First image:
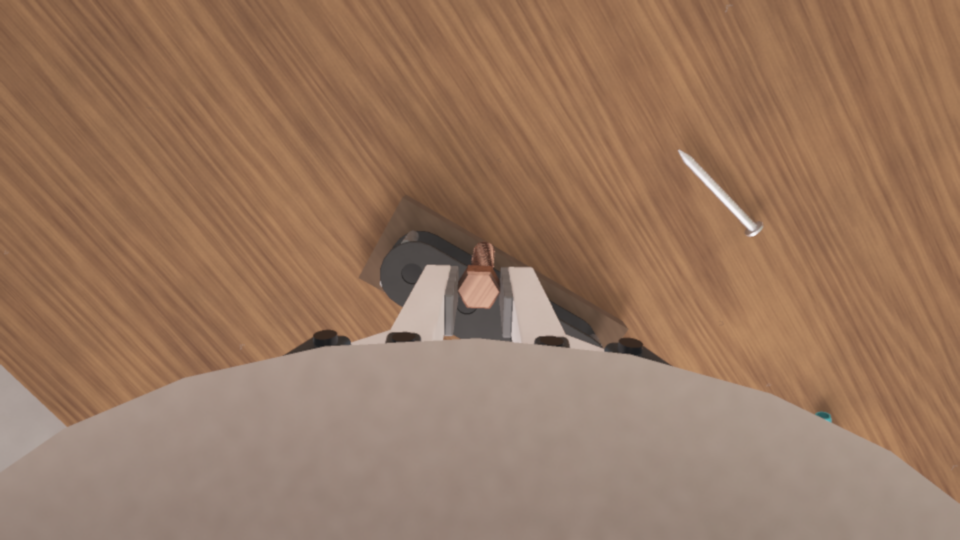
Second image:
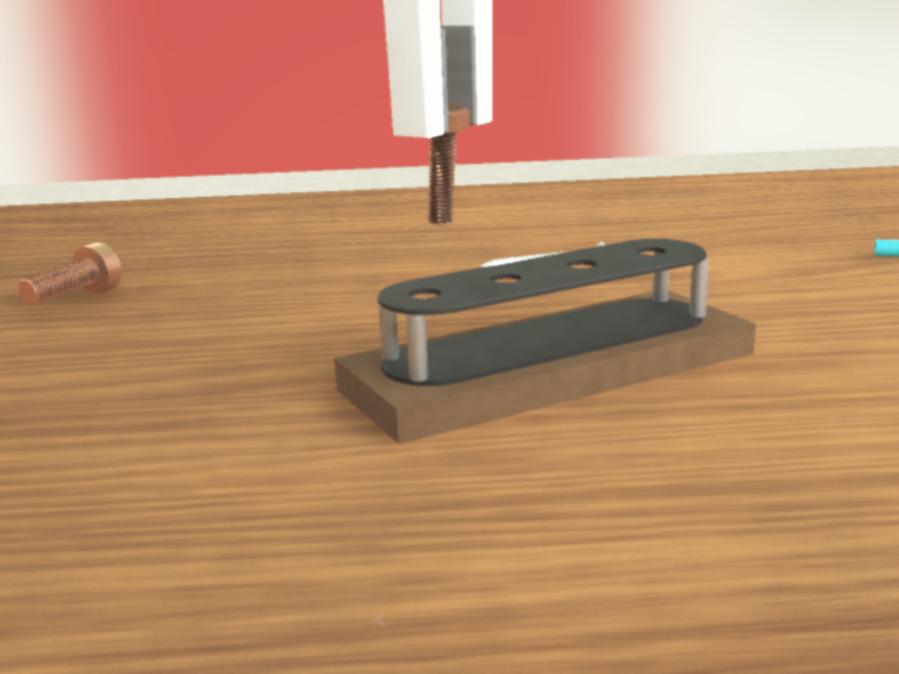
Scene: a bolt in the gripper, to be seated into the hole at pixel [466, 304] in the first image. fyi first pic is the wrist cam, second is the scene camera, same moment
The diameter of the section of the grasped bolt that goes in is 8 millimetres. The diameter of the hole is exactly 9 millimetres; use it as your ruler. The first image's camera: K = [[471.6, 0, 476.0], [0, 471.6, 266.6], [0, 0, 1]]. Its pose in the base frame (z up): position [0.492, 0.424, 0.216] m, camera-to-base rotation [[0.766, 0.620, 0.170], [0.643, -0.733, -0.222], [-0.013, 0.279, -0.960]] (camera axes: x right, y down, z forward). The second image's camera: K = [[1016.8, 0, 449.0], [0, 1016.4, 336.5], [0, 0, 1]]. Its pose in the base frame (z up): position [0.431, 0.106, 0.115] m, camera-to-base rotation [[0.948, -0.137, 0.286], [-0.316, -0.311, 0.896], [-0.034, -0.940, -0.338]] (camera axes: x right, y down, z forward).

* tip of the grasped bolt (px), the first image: [484, 251]
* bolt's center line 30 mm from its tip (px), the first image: [479, 285]
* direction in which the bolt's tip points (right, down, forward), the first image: [0.07, -0.39, 0.92]
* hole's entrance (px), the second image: [506, 277]
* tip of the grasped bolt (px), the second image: [440, 221]
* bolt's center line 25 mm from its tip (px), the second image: [443, 139]
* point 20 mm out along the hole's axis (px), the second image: [505, 209]
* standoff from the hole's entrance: 12.5 mm
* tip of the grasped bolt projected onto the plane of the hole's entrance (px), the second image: [441, 261]
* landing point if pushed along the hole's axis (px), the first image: [484, 243]
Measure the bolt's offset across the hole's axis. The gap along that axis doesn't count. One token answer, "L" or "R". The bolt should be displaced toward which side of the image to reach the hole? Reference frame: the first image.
L
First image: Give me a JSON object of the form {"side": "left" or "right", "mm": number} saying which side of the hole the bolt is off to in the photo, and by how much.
{"side": "right", "mm": 5.8}
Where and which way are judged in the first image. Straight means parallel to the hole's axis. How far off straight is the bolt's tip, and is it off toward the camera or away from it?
7°, toward the camera
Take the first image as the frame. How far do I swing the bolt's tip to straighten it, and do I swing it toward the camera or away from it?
7°, away from the camera
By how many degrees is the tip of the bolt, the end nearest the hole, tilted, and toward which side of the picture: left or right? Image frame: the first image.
3° to the right
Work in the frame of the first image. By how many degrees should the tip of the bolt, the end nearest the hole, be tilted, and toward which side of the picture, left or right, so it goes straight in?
3° to the left
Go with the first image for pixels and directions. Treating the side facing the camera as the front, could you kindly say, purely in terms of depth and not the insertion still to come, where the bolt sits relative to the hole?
In front of it
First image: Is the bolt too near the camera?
Yes
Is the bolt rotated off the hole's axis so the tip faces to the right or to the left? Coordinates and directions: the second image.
left
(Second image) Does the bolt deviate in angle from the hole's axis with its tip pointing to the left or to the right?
left
